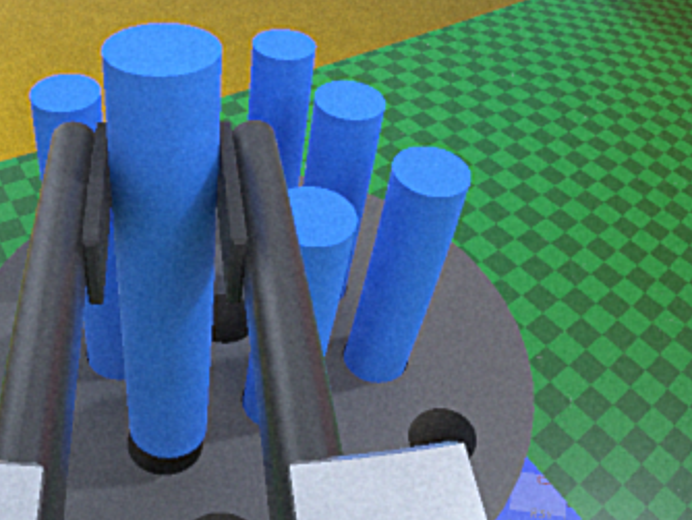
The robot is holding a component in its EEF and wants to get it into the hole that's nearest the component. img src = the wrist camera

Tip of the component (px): [168, 426]
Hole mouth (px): [165, 443]
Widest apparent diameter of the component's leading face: 76 px
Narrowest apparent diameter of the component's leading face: 61 px
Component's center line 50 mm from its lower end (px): [165, 264]
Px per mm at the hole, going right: 4.4
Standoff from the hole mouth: 11 mm
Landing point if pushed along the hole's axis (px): [168, 449]
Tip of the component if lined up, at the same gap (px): [164, 419]
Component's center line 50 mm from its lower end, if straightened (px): [167, 274]
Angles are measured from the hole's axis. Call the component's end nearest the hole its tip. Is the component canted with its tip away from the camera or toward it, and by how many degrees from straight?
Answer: Tip toward the camera, 3°
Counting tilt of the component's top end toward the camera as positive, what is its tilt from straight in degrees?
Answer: -3°
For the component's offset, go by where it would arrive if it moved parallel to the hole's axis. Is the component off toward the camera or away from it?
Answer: toward
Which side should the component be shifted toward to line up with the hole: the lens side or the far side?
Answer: the far side
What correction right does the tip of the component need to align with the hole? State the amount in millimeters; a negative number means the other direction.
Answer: -1
